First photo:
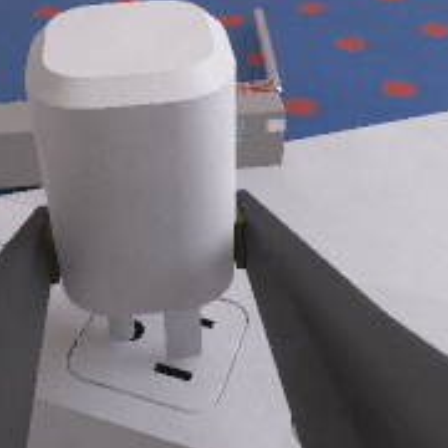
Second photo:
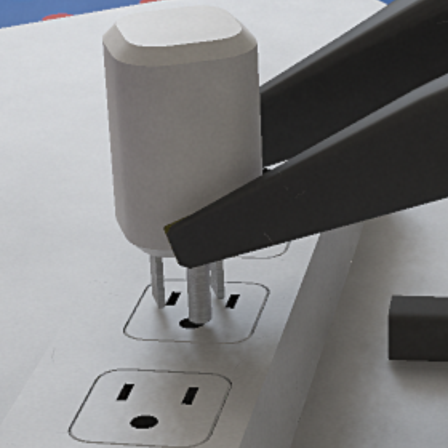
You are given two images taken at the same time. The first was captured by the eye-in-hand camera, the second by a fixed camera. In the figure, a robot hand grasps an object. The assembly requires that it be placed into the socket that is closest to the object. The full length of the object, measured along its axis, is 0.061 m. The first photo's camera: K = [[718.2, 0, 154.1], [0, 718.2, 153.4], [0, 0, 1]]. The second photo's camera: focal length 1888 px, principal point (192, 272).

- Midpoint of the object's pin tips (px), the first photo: (153, 330)
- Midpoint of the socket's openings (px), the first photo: (159, 338)
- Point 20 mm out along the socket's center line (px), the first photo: (153, 260)
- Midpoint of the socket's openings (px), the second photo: (197, 310)
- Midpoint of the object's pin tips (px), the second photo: (194, 308)
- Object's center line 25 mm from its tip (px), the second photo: (187, 196)
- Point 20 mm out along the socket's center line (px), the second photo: (192, 222)
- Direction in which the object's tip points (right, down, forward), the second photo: [0.05, 0.91, 0.42]
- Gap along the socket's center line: 1 mm
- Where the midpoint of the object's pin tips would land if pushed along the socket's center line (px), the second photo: (194, 313)
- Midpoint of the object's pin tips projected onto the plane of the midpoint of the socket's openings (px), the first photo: (154, 334)
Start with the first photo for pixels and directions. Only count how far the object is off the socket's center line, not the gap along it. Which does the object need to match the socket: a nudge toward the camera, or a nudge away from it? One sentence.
It needs a nudge toward the camera.
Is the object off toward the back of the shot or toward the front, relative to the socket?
Toward the back
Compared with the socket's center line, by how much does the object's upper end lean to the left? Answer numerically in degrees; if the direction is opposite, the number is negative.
0
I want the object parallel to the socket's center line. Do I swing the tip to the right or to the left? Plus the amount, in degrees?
0°
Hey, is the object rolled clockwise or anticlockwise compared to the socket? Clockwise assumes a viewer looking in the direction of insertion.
Anticlockwise
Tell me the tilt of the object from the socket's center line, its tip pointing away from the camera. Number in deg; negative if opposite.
0
